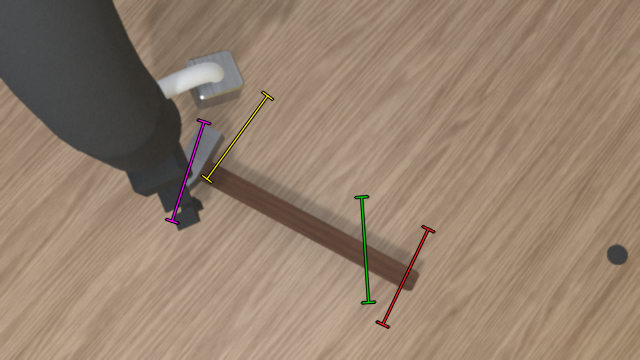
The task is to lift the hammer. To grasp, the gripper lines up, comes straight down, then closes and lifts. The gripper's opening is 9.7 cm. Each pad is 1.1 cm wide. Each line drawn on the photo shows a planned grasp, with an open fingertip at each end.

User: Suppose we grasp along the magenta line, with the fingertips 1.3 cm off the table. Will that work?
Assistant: Yes.
